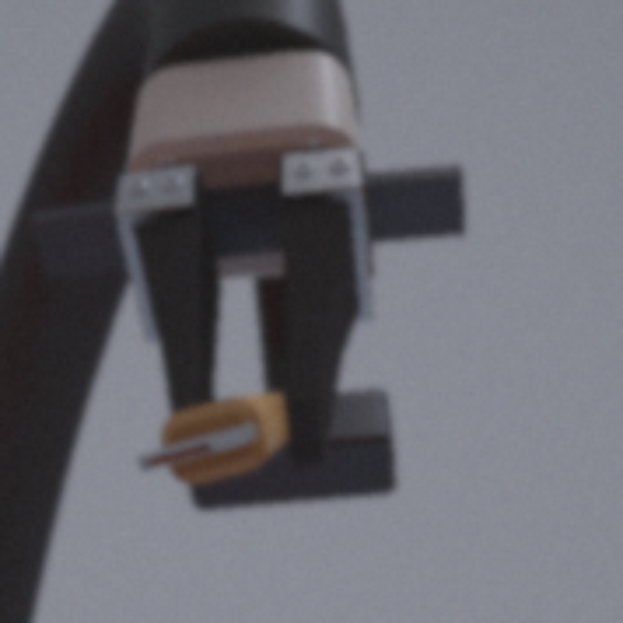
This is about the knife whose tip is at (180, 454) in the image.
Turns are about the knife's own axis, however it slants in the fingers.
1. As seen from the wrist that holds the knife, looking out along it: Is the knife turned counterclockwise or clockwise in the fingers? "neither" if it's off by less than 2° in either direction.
clockwise

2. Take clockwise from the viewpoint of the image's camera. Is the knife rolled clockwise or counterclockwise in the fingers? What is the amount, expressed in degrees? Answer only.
10° counterclockwise
